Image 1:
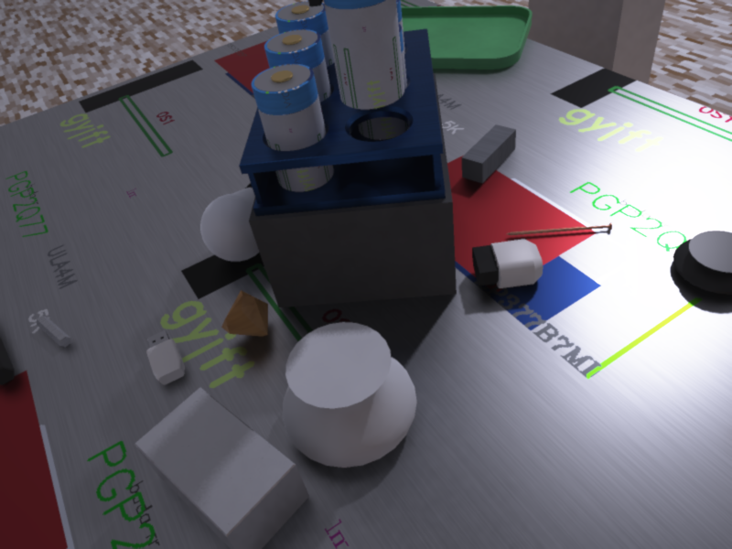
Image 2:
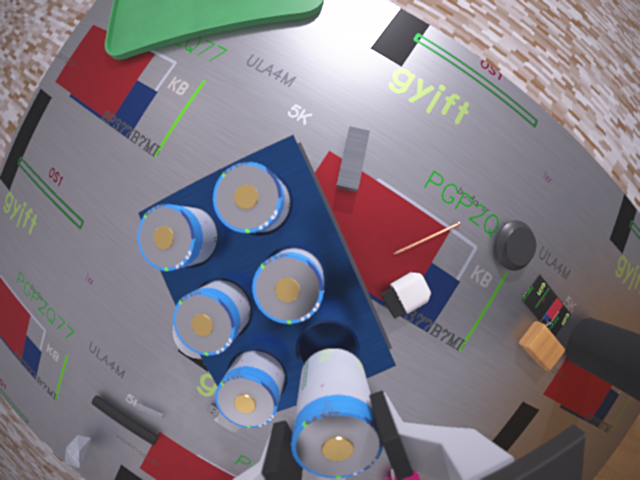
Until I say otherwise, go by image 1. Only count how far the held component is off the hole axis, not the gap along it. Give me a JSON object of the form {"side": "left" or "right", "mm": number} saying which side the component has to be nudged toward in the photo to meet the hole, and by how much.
{"side": "right", "mm": 1.2}
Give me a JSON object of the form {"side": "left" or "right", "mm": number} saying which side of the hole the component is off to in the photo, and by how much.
{"side": "left", "mm": 1.2}
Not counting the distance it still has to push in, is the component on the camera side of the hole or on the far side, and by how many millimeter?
On the camera side, 7.3 mm.
